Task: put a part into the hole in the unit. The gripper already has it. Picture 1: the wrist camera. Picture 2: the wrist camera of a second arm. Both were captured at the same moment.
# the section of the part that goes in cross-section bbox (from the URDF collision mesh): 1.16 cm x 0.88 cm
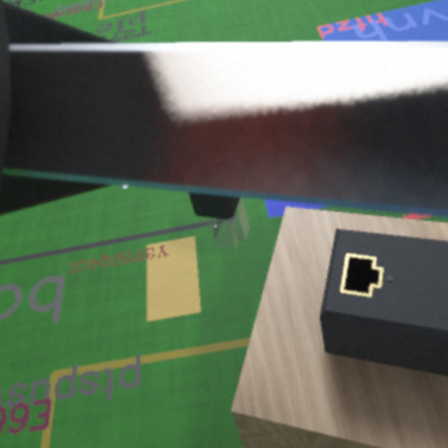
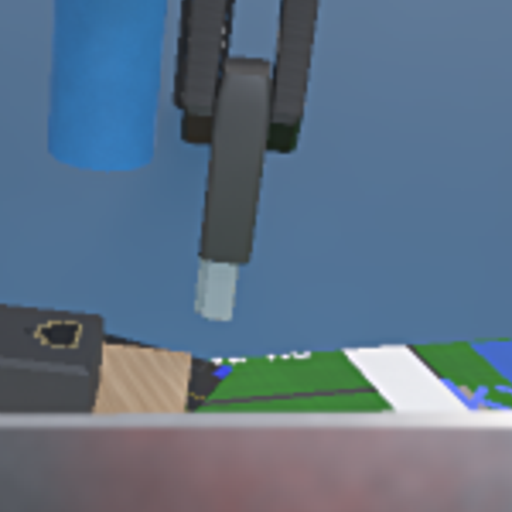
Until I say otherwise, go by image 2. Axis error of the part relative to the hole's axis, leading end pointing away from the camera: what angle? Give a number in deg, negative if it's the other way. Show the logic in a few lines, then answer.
If it were straight, the part would be seen about 65° from end-on
It's seen about 65° from end-on
Its rear end leans 65 - 65 = 0°
Final answer: 0

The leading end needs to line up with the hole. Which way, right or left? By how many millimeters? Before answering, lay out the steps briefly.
Leading end at (217, 309), hole at (62, 334)
Gap along the axis ≈ 11.0 mm
Pushed straight in, it lands at (212, 351)
Its miss has a component of 151.3 px right
Scale that way ≈ 4.13 px/mm
Offset = 151.3 / 4.13 = 36.6 mm
Final answer: Left, 36.6 mm

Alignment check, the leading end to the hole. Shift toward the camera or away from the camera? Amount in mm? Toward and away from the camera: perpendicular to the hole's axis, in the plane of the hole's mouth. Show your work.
Image 2: leading end at (217, 309), hole at (62, 334)
Image 1: leading end at (229, 232), hole at (358, 274)
Let g be the gap along the axis, d the offset away from image 2's camera, and s the offset to the right in image 2
s ≈ 36.6 mm
In image 2 it looks 7.8 mm out along the axis: 0.9 g + 0.44 d - 0.03 s = 7.8
In image 1 it looks 12.4 mm out along the axis: 0.59 g - 0.8 d + 0.1 s = 12.4
Solving: g = 11.2 mm, d = -2.7 mm
Final answer: Away, 2.7 mm
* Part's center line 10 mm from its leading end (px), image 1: (223, 209)
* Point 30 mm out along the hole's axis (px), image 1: (352, 202)
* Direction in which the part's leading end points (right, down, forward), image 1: [0.22, 0.78, 0.58]
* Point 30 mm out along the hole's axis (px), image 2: (68, 215)
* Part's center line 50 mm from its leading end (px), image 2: (244, 96)
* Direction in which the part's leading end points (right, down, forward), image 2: [-0.06, 0.81, 0.58]
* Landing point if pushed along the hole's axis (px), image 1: (236, 255)

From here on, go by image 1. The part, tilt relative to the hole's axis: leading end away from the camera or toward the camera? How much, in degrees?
0°
